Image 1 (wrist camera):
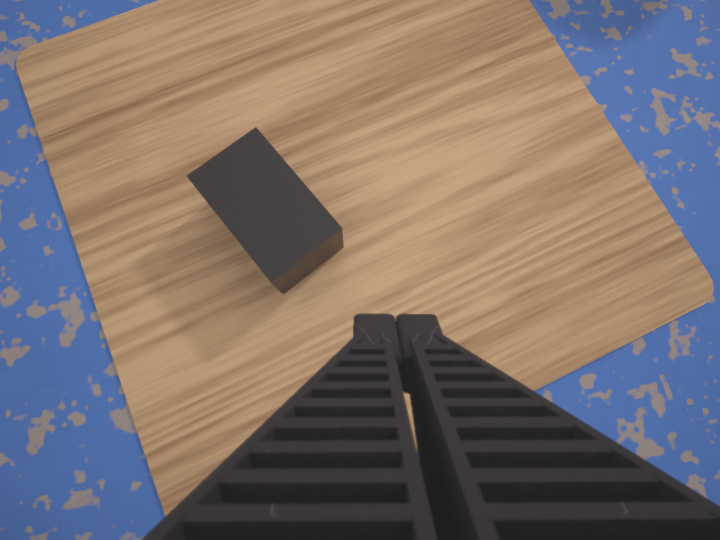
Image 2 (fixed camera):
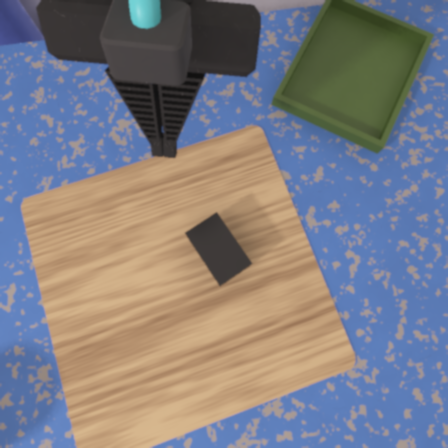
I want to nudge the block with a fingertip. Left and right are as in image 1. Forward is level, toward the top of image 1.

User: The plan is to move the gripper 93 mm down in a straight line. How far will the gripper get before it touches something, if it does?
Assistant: All the way
